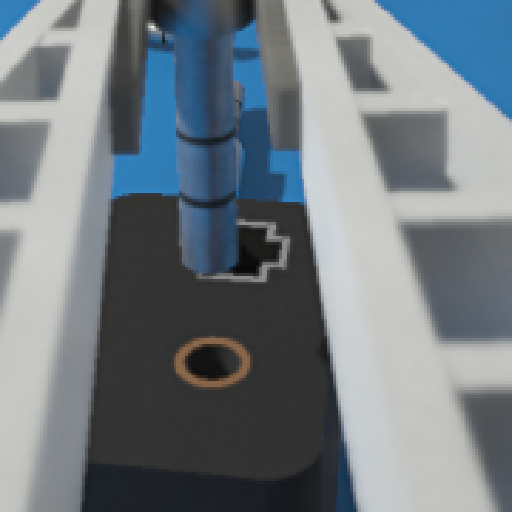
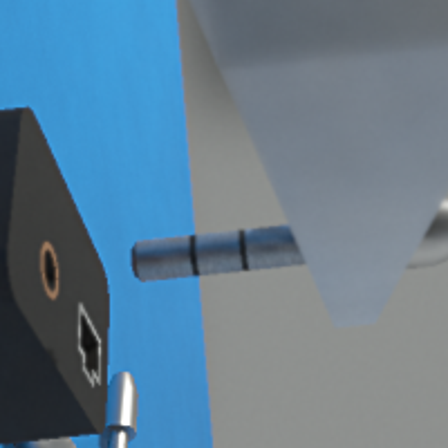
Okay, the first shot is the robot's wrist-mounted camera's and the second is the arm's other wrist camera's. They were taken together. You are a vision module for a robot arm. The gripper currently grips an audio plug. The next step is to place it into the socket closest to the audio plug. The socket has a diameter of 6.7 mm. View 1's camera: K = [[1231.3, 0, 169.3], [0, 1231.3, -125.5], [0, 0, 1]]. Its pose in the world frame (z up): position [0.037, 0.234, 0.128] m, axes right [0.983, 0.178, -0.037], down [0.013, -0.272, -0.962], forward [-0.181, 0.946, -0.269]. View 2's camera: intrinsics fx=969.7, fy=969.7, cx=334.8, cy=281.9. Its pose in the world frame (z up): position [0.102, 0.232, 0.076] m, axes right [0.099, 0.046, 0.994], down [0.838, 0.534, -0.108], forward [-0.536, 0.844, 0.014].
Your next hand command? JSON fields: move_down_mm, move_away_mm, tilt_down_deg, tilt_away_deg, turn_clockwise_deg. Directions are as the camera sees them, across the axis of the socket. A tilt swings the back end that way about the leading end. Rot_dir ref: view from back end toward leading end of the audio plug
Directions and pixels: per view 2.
{"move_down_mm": -0.1, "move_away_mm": 0.0, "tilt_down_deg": 0, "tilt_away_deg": 0, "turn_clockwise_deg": 0}
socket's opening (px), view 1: (212, 362)
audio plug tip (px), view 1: (210, 264)
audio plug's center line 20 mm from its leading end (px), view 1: (205, 103)
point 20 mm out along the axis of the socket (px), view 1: (207, 208)
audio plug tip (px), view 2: (133, 262)
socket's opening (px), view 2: (49, 270)
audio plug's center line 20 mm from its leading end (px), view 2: (264, 248)
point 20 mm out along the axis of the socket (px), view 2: (180, 256)
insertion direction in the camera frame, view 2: [-0.99, 0.11, -0.01]
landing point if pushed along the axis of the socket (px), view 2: (49, 271)
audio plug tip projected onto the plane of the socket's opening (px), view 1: (213, 362)
